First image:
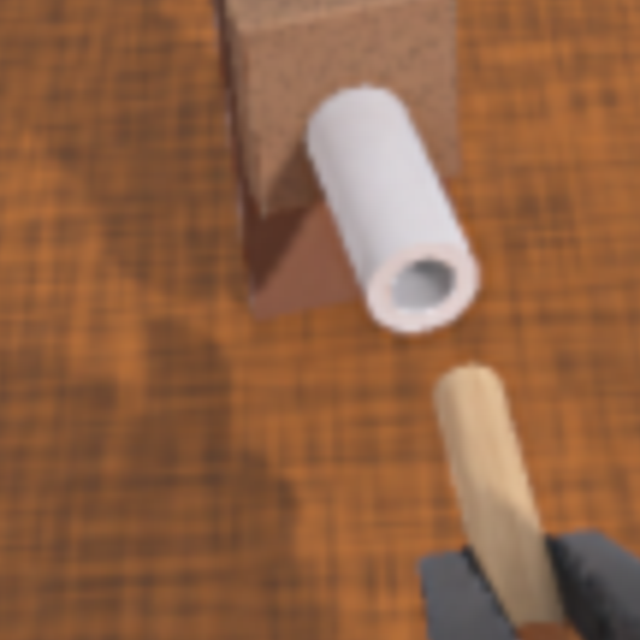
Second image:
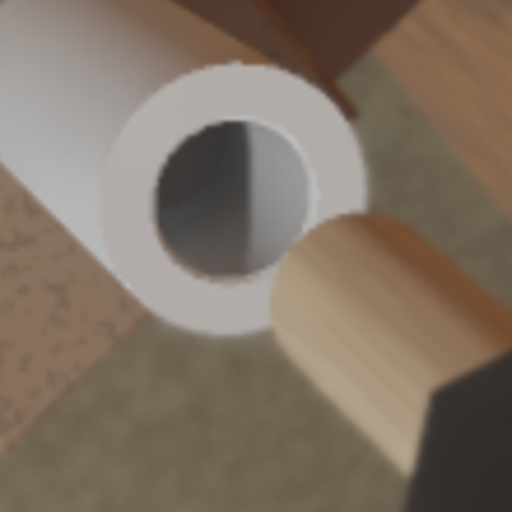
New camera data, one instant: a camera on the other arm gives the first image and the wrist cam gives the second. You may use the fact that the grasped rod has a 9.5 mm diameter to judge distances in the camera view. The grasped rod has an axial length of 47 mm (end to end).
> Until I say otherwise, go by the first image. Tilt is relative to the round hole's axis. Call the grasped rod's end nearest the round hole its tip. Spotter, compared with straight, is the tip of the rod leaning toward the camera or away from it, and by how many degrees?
Away from the camera, 3°
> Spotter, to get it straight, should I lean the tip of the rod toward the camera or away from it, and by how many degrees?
Toward the camera, 3°
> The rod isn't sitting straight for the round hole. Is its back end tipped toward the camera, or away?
Toward
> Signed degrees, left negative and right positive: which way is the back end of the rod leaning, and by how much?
-6°
